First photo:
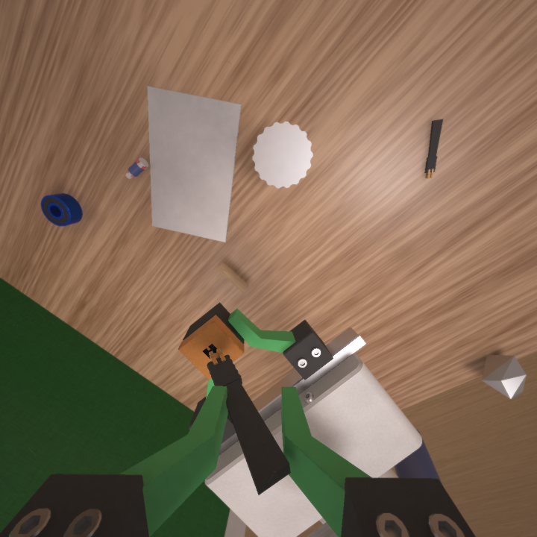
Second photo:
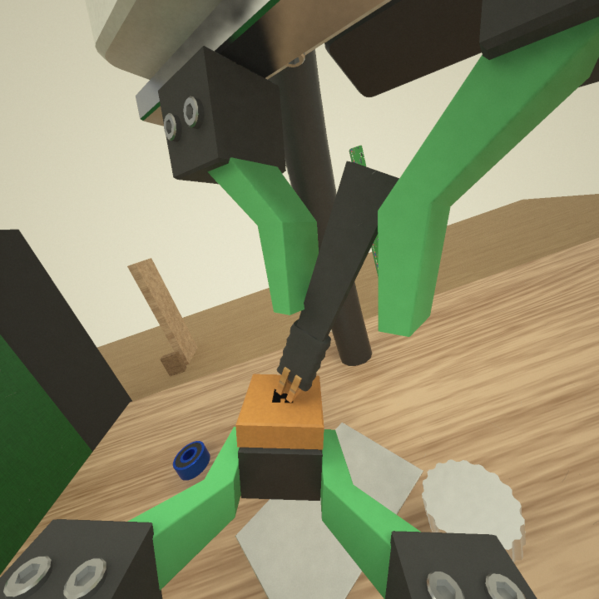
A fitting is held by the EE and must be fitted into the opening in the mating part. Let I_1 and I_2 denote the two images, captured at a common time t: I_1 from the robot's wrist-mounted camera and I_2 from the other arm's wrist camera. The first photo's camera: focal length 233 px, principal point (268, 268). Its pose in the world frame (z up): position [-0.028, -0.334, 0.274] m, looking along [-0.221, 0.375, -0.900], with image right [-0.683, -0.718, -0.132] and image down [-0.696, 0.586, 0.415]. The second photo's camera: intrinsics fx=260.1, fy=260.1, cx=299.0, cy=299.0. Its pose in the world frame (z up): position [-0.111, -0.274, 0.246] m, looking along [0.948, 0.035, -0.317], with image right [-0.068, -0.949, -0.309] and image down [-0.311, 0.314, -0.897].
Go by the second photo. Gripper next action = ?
Tilt the fitting's back end 14° to the left and 16° away from the viewer, pivoting on its tip. Twist it 29° anticlockwise, as seen from its back end. Move the fitting 1.3 mm to the left and 1.3 mm away from the viewer. Then guide it straight in.
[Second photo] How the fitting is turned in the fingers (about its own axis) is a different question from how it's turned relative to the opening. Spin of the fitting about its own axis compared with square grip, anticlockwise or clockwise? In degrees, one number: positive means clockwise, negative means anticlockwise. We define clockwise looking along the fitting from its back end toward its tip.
-8
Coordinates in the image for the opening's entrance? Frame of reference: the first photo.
(211, 351)
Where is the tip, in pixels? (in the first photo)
(215, 354)
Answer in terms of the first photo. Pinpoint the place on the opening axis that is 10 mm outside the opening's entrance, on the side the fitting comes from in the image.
(207, 366)
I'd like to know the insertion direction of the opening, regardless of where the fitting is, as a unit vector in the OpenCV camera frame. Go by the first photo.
[-0.10, -0.20, 0.98]
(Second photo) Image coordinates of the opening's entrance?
(283, 395)
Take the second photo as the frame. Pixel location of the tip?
(288, 391)
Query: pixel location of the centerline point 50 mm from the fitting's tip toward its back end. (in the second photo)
(373, 174)
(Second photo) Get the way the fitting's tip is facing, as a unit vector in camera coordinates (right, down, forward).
[-0.27, 0.81, 0.52]
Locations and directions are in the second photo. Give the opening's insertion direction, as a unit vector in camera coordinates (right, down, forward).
[-0.01, 0.95, 0.30]
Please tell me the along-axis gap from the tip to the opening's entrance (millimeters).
2.2 mm
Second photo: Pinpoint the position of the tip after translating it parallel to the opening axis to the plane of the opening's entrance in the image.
(288, 399)
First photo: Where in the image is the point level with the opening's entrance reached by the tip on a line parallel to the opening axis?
(216, 351)
